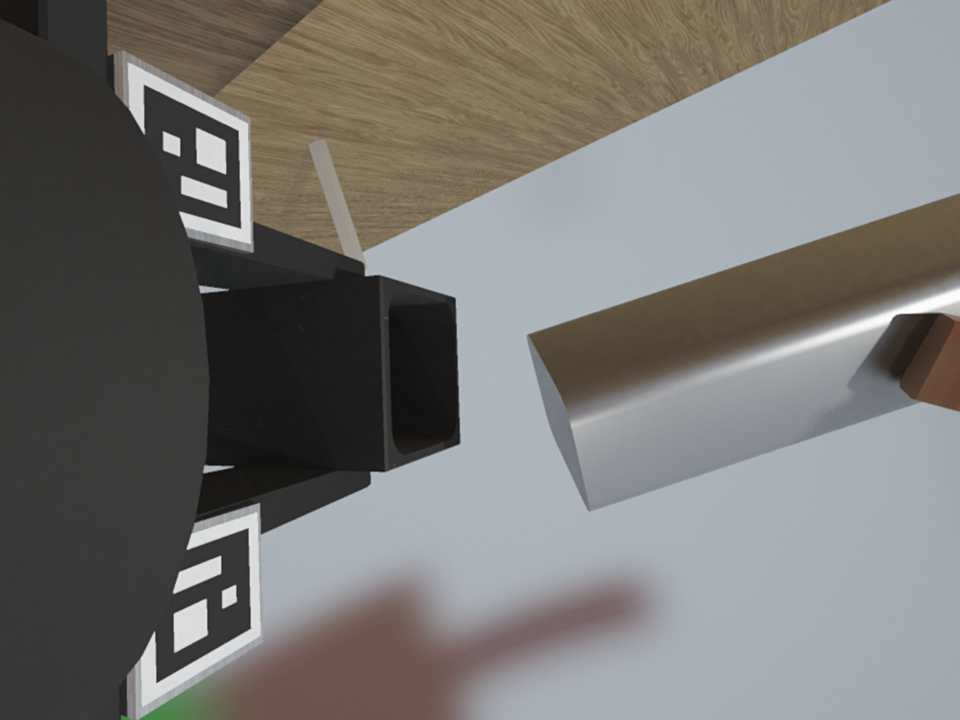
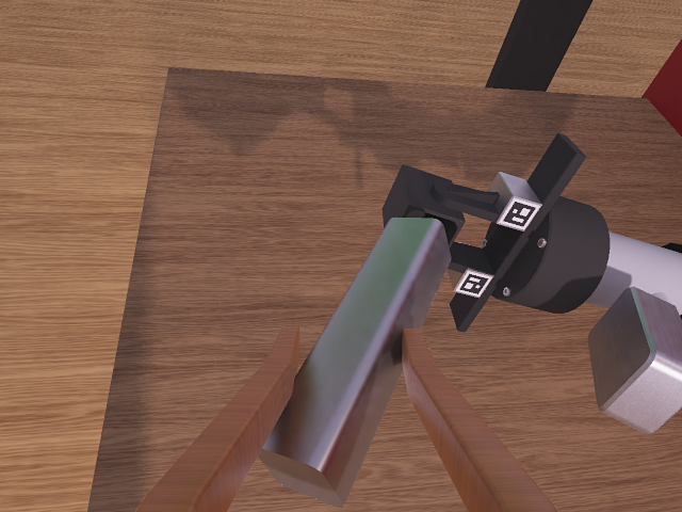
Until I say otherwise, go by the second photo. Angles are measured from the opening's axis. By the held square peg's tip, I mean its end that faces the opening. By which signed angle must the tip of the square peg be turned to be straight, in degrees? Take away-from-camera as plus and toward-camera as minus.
+3.4°
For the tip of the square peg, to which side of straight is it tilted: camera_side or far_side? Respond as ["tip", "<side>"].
["tip", "camera_side"]
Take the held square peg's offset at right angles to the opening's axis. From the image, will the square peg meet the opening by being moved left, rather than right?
No
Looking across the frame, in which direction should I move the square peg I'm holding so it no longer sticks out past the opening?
To the right.
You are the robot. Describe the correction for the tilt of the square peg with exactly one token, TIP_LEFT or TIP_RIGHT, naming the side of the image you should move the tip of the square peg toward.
TIP_LEFT
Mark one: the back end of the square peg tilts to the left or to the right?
left
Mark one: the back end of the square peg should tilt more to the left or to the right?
right
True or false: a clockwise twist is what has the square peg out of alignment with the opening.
False
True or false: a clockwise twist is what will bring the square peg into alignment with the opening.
True
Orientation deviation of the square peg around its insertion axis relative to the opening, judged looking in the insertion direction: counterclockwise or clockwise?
counterclockwise
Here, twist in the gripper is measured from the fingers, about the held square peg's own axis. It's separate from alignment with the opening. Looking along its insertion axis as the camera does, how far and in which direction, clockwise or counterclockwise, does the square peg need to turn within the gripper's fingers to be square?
It needs to turn 19.1° clockwise in the fingers.
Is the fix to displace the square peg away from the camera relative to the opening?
Yes
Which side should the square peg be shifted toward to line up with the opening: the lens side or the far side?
the far side
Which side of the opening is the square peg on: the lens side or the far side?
the lens side
